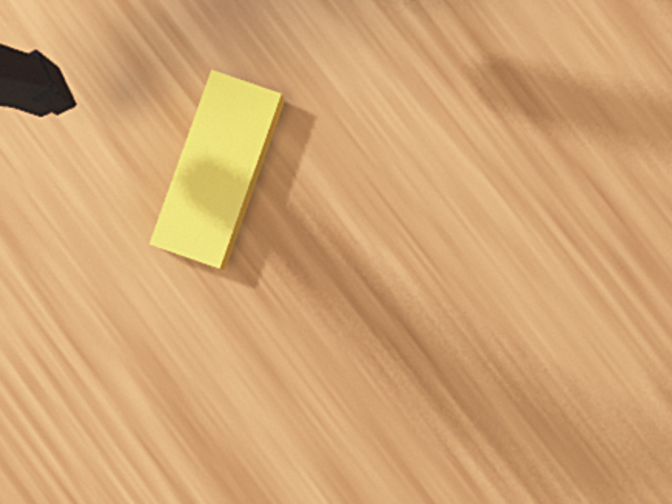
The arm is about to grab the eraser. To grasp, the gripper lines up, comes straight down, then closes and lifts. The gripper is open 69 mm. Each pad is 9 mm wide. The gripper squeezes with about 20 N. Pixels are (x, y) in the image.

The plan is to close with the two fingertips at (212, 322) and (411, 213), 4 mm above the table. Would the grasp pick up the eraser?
No
